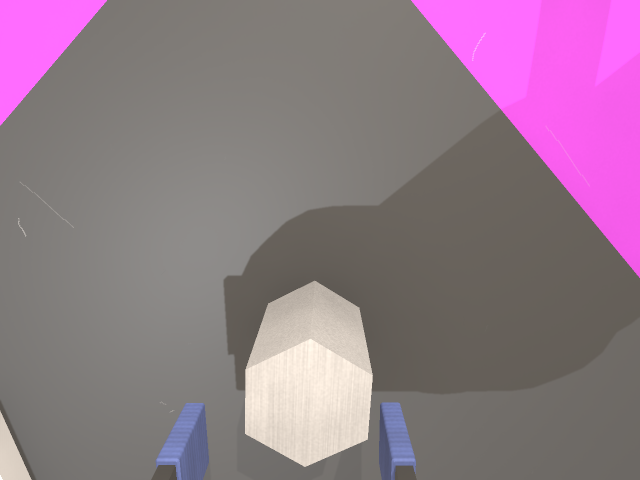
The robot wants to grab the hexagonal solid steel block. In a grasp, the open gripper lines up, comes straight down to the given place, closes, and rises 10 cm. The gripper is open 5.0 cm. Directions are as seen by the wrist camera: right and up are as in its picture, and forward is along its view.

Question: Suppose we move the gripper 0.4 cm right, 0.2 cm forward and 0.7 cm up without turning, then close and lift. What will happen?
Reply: It's held firmly, and lifts cleanly.
